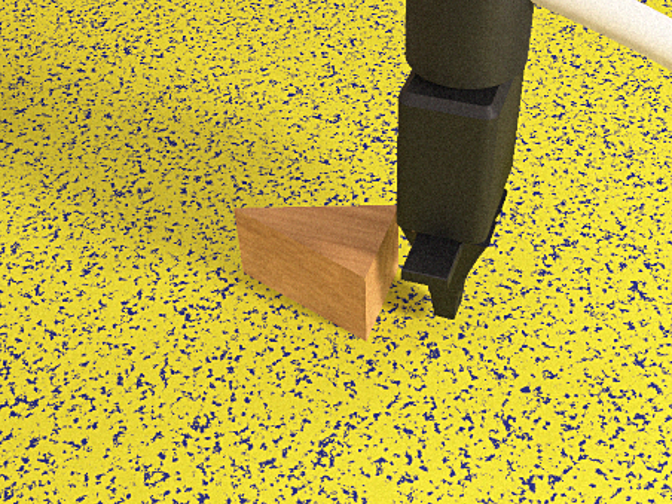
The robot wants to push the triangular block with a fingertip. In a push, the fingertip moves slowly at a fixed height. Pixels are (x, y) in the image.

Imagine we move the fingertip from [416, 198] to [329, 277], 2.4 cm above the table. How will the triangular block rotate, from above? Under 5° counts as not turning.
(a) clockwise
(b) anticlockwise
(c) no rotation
a
